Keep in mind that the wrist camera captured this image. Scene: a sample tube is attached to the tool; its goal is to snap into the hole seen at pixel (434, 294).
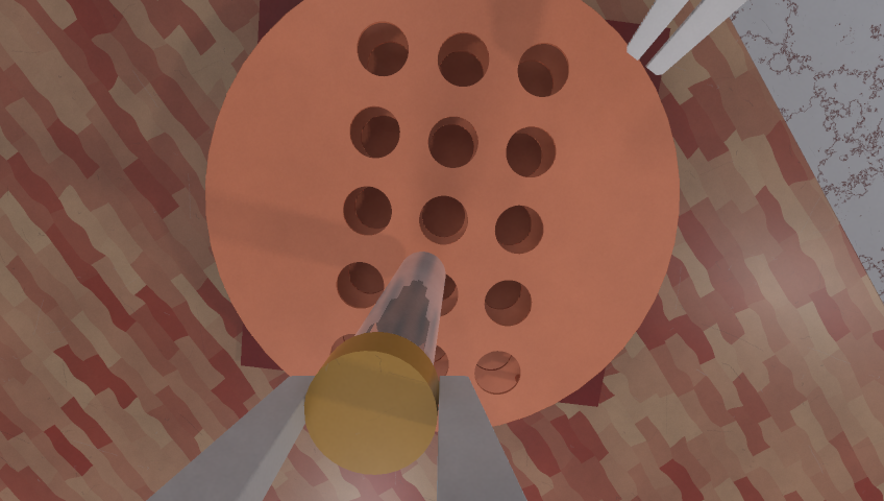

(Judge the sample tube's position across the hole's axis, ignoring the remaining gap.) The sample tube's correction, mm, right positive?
5.3 mm
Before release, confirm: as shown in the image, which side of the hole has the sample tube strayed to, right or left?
Left
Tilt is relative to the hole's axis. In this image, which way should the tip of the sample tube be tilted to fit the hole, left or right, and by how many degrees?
Left, 2 degrees
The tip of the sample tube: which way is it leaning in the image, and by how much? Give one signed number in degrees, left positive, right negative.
-2°
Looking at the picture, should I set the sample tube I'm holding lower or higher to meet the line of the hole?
lower
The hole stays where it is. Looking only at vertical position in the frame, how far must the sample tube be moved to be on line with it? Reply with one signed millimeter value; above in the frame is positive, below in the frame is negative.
-15.2 mm
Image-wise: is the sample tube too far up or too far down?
Too far up
